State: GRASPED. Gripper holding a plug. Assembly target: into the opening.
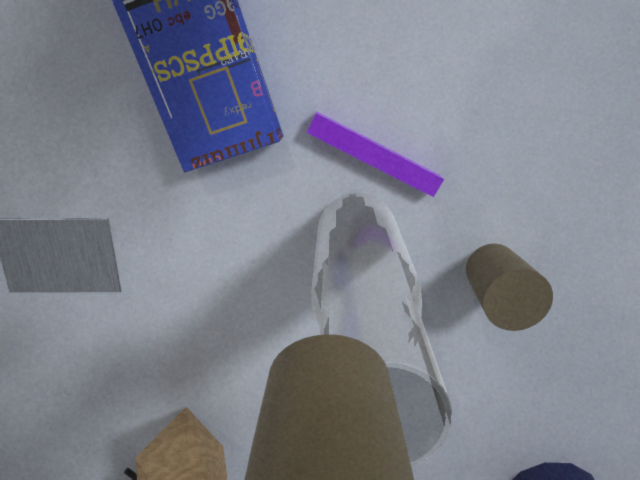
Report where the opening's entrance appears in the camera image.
(382, 419)

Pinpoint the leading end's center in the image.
(328, 381)

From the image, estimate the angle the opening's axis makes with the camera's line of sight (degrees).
41 deg

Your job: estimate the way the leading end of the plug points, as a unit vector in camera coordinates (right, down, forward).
[0.01, -0.48, 0.88]

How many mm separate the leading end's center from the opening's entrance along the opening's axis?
4.8 mm

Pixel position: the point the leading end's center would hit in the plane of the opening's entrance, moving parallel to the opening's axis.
(328, 370)

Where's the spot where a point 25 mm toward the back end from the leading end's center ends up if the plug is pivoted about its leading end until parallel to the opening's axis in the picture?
(327, 456)

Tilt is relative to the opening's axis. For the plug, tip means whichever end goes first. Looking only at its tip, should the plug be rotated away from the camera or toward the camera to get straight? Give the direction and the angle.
Away from the camera, 9°

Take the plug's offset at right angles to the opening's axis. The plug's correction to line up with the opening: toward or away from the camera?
Away

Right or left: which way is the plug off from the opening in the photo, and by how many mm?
Left, 13.7 mm

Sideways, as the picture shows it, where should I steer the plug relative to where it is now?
Further right

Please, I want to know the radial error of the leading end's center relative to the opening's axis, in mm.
22.0 mm
